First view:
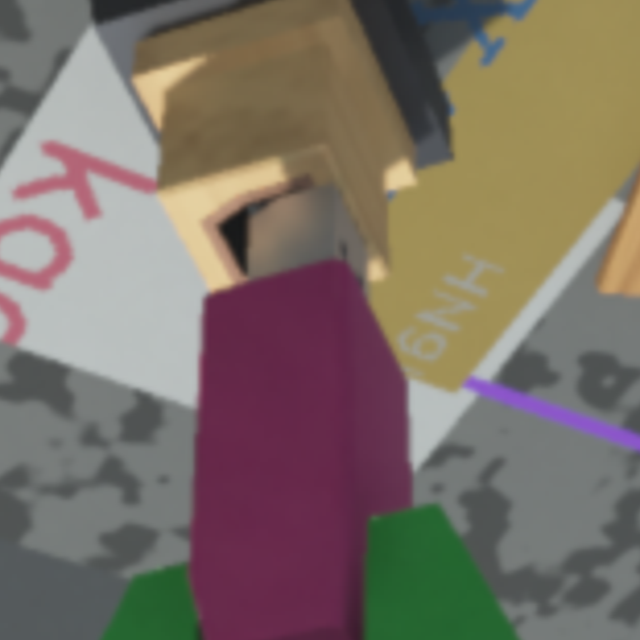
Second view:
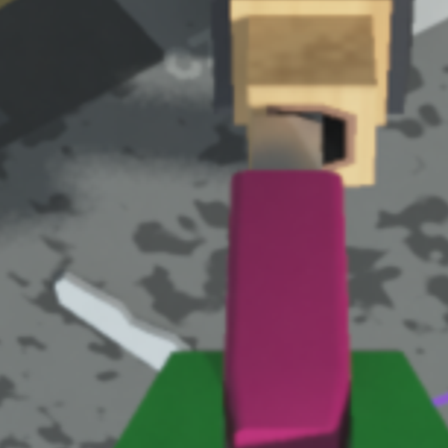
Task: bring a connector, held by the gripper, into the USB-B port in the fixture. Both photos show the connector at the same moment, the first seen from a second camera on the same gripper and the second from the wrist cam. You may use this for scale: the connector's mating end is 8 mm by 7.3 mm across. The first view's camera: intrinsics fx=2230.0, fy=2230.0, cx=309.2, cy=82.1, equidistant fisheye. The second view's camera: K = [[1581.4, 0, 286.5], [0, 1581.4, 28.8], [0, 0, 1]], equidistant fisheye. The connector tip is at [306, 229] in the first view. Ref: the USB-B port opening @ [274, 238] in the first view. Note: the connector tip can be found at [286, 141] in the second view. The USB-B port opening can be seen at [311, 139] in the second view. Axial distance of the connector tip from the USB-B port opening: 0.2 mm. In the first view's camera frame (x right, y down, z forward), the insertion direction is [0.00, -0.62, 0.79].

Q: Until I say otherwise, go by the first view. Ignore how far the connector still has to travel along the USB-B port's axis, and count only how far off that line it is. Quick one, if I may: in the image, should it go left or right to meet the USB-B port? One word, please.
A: left
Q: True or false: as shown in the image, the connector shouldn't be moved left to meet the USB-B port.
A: False
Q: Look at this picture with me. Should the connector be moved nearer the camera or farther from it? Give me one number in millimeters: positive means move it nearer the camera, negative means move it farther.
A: -1.1 mm
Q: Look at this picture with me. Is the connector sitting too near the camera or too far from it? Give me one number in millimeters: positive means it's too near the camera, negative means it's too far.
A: +1.1 mm
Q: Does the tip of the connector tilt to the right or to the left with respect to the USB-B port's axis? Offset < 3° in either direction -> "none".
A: none
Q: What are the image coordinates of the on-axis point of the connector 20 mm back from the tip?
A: [306, 418]
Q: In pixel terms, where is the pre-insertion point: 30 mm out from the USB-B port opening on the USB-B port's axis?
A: [269, 533]
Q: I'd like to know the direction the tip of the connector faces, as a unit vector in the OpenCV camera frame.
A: [0.00, -0.62, 0.79]
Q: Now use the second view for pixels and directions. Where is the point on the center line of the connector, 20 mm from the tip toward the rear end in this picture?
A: [286, 275]
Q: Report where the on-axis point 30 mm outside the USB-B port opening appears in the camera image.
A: [315, 349]
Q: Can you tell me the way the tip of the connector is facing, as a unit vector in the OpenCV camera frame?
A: [0.00, -0.62, 0.79]
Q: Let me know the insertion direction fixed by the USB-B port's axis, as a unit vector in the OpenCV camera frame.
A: [0.00, -0.62, 0.79]
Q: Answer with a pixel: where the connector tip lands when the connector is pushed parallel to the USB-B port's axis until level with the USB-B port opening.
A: [286, 140]
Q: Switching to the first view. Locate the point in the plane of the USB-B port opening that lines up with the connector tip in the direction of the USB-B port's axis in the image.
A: [306, 228]
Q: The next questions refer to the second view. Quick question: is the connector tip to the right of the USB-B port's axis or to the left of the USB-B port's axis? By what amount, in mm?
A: 2.7 mm left
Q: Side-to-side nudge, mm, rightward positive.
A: 2.7 mm
